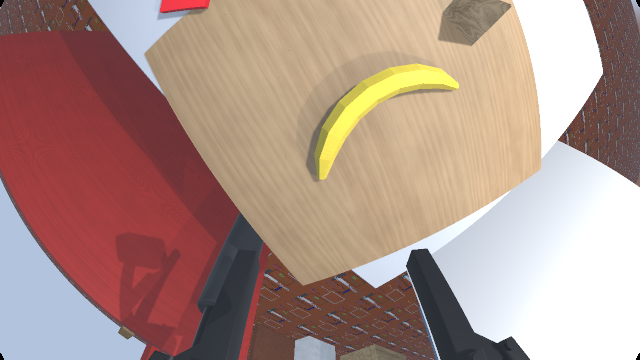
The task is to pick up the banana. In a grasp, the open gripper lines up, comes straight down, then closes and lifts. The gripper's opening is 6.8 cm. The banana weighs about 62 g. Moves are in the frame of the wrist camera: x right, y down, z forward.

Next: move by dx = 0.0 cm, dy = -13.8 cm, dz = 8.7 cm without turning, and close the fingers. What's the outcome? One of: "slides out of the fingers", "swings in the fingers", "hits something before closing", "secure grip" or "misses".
misses

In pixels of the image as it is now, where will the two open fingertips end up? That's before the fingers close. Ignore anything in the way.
(288, 62) and (365, 65)
